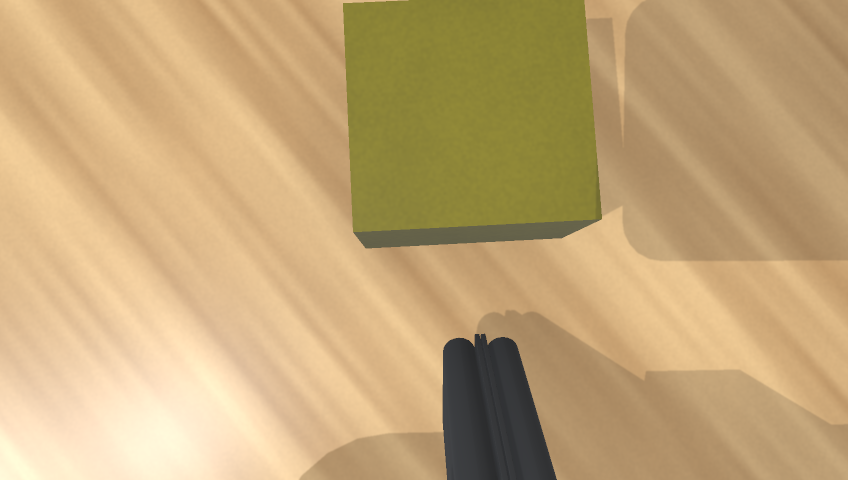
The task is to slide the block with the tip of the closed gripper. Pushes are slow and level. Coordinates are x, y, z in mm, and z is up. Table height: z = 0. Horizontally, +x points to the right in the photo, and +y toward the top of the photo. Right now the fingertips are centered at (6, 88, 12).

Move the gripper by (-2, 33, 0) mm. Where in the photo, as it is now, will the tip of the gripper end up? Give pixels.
(465, 170)

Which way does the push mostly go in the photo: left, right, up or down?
up

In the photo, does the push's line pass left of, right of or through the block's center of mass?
Through it

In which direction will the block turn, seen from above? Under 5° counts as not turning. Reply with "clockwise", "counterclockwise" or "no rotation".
no rotation

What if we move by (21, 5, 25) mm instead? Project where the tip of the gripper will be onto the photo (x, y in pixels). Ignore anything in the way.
(677, 364)

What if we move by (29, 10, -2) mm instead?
(660, 318)
